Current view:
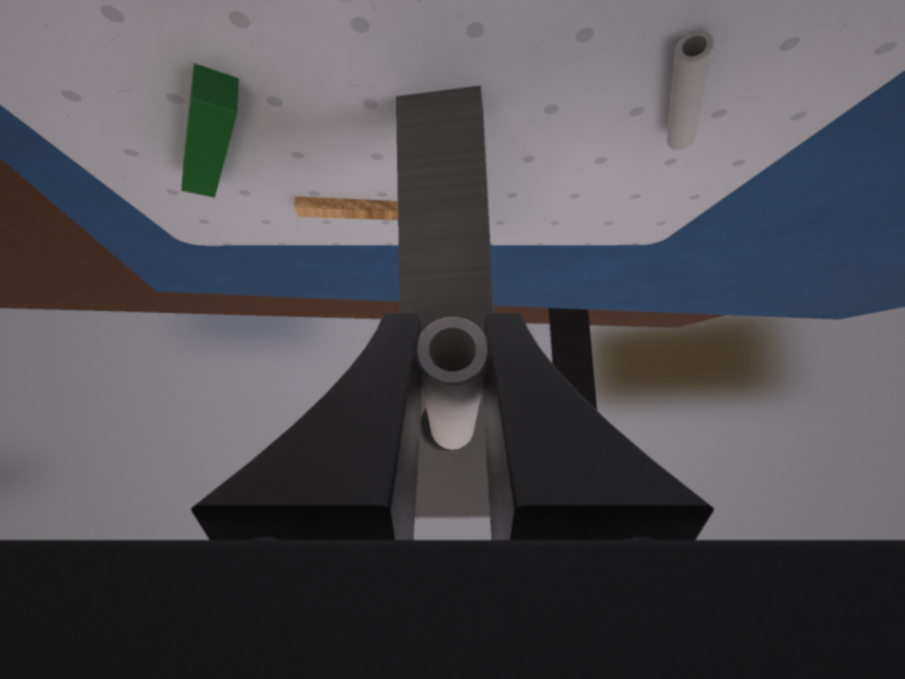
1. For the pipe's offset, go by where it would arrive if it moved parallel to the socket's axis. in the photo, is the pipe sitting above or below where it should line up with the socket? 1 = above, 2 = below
2

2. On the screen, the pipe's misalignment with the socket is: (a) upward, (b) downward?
(b) downward

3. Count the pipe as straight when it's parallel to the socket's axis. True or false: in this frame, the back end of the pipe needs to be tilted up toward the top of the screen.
False

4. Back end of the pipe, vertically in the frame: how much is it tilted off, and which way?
14°, up

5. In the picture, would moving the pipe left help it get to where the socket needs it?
Yes

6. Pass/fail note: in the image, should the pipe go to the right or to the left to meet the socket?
To the left

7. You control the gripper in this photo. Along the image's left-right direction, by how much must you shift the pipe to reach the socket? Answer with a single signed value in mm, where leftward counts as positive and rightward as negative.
+4 mm

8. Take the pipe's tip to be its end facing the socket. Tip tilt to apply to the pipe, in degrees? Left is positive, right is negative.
-7°

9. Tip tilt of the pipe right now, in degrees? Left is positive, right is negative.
+7°
